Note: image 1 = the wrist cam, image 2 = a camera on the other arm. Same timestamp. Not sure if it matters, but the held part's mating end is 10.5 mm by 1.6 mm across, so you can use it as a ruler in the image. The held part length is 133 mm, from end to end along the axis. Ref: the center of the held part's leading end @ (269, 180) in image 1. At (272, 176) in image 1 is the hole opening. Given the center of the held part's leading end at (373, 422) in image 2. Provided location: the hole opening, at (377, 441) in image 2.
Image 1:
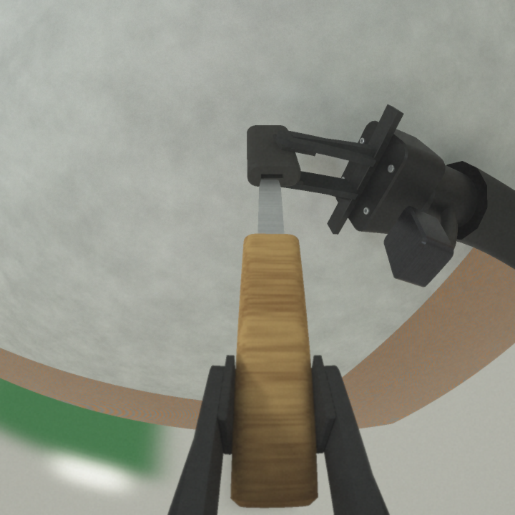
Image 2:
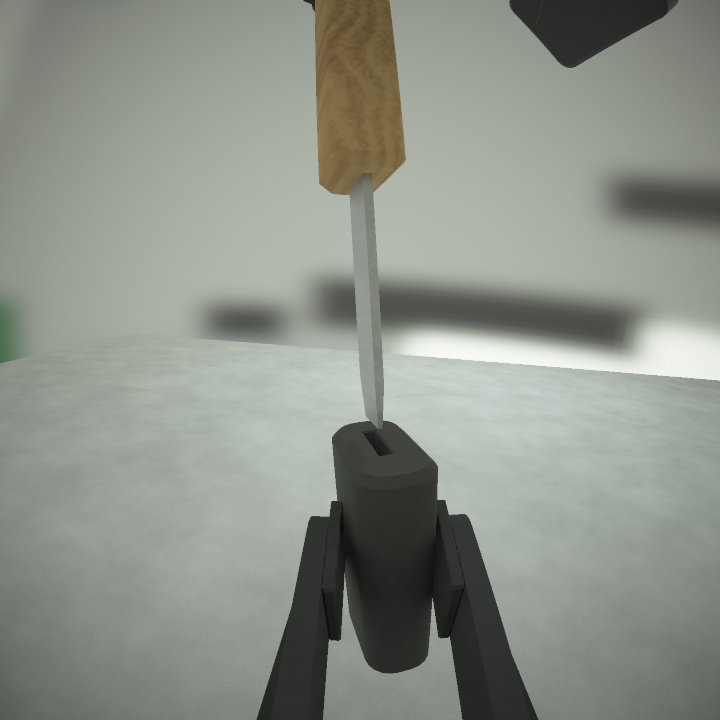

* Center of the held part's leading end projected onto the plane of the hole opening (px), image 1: (269, 176)
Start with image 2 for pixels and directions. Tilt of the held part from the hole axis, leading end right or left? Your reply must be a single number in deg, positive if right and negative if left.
0.6
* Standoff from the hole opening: 3.4 mm
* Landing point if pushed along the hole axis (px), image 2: (374, 438)
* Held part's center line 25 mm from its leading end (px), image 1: (270, 211)
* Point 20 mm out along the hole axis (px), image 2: (372, 334)
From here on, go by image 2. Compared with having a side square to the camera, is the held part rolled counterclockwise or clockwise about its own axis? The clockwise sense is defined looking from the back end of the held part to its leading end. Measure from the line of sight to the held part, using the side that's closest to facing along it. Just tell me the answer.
Counterclockwise
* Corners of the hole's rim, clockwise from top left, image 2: (362, 432), (375, 430), (393, 453), (379, 455)
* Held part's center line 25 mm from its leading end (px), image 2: (365, 285)
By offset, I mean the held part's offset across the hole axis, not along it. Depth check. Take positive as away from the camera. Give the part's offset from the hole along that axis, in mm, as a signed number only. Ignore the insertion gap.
+1.5
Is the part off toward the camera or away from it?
away
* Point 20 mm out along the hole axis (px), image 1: (275, 199)
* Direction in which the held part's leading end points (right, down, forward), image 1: [0.00, -0.74, 0.67]
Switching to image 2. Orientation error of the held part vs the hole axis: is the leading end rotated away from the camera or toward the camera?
Toward
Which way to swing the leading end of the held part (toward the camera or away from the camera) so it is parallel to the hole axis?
Away
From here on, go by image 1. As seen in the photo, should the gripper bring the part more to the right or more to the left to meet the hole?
It should bring it more to the right.
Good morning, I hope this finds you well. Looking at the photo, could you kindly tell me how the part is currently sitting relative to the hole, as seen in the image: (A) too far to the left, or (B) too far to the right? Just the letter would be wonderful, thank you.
A
